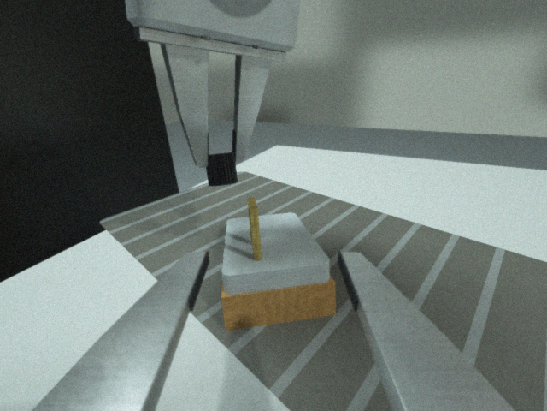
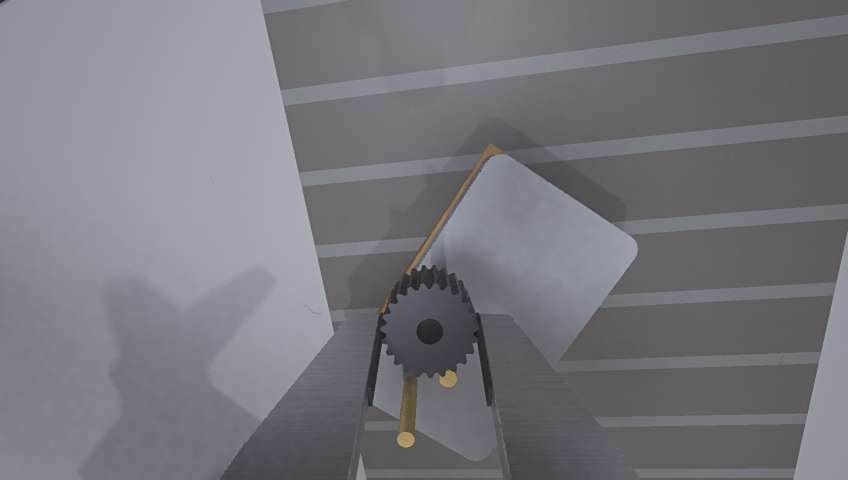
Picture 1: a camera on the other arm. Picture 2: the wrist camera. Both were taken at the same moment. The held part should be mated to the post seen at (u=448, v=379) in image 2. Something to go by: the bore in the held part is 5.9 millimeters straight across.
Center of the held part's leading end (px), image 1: [223, 183]
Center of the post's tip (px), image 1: [251, 198]
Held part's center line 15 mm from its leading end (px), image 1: [220, 163]
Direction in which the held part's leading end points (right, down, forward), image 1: [0.10, 0.97, 0.22]
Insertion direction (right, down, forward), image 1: [0.06, 0.96, 0.26]
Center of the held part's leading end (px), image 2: [429, 303]
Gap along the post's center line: 8.4 mm
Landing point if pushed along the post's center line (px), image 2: [429, 294]
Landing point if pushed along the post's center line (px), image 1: [224, 194]

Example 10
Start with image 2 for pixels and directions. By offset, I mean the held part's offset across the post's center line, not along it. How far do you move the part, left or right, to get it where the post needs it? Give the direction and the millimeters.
4.1 mm right

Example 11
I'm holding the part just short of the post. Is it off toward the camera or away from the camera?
It's off toward the camera.

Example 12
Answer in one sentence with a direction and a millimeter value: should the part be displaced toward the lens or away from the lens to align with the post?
It should be displaced 26.8 mm away from the lens.

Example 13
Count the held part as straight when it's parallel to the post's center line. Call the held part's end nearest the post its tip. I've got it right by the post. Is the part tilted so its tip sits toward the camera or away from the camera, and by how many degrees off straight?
Tip away from the camera, 3°

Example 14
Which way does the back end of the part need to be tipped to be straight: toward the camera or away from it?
The back end needs to be tipped away from the camera.

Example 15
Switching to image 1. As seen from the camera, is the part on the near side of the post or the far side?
far

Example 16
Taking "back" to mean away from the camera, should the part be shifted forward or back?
forward
